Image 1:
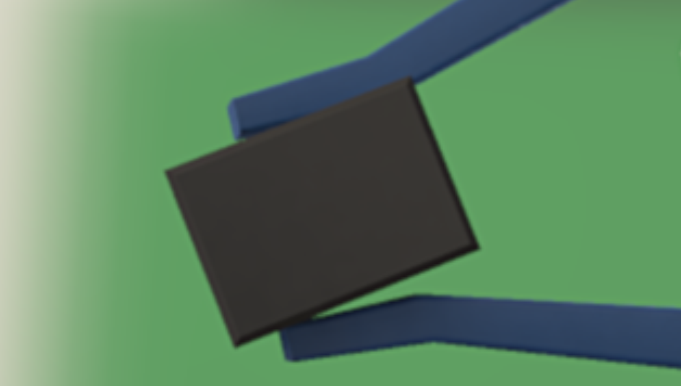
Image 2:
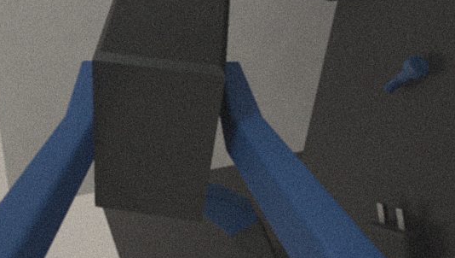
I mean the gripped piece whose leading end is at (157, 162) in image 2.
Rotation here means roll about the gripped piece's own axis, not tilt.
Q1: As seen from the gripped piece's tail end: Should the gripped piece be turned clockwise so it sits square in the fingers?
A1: no
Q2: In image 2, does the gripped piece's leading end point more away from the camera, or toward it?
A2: away
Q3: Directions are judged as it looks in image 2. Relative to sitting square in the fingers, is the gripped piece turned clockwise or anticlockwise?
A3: clockwise
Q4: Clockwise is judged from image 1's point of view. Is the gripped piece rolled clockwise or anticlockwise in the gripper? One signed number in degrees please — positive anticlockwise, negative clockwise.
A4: +8.7
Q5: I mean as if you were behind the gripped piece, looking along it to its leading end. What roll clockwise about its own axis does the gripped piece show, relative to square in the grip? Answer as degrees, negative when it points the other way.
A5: +8.7
